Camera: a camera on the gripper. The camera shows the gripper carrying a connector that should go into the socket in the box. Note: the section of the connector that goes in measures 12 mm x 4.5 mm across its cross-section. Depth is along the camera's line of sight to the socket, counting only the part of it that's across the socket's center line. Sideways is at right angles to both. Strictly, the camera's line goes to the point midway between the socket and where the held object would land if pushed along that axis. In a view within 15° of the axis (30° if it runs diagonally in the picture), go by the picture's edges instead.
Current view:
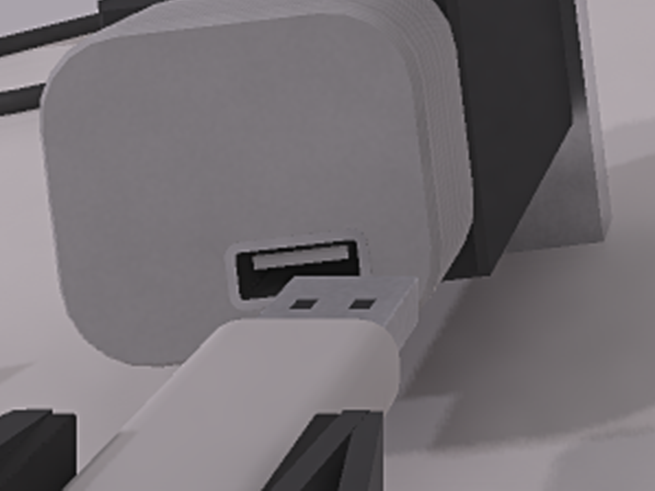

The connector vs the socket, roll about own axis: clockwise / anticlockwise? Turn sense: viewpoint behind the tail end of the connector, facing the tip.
Clockwise
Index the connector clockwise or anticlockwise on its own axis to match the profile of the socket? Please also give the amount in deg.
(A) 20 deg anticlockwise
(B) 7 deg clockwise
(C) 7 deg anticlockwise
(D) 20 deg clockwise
C
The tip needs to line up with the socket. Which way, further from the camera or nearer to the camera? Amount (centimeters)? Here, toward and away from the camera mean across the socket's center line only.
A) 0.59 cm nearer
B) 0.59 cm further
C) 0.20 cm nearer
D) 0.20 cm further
B
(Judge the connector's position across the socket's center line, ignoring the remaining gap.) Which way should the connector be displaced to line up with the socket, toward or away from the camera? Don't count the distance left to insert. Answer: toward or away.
away
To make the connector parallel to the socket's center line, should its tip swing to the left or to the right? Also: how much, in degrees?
Left, 1 deg
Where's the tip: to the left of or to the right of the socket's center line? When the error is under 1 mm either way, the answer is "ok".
Right
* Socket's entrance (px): [298, 269]
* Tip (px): [356, 298]
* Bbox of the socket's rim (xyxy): [234, 238, 362, 300]
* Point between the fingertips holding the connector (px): [198, 489]
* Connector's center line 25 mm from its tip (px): [232, 459]
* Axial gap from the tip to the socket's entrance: 0.75 cm
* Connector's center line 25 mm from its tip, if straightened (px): [235, 461]
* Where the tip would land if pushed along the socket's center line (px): [383, 262]
